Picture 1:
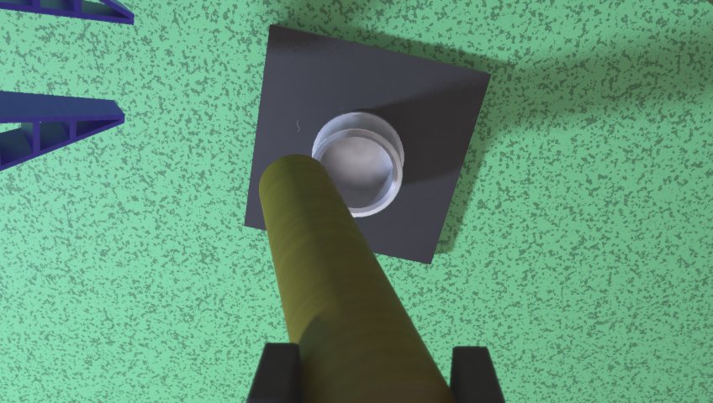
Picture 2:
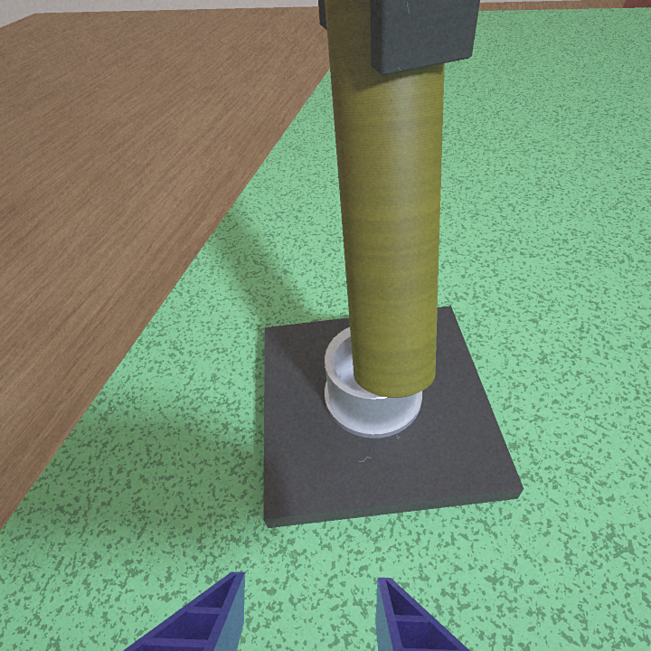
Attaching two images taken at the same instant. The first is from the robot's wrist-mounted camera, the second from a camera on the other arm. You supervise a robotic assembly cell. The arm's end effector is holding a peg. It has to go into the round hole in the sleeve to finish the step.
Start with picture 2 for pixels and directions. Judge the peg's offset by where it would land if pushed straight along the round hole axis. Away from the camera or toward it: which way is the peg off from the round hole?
toward
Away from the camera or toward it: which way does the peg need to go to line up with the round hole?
away
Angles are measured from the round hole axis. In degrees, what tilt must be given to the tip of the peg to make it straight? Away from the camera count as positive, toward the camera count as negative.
+18°
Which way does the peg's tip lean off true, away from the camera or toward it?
Toward
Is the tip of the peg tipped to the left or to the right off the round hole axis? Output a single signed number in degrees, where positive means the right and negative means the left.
3
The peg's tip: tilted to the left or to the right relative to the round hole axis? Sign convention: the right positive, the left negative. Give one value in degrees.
3
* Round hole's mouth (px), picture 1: x=355, y=174
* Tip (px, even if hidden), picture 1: x=294, y=186
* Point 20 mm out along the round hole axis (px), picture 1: x=353, y=190
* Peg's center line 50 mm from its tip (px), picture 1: x=317, y=247
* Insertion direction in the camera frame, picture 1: [0.04, -0.38, 0.92]
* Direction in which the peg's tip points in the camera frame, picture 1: [-0.27, -0.44, 0.86]
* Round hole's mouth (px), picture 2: x=372, y=357
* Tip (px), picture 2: x=393, y=376
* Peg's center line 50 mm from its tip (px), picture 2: x=390, y=250
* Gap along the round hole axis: 18.9 mm
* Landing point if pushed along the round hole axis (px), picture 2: x=392, y=403
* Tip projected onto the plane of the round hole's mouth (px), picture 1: x=301, y=171
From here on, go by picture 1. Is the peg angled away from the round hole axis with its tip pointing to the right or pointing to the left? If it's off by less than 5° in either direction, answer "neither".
Left
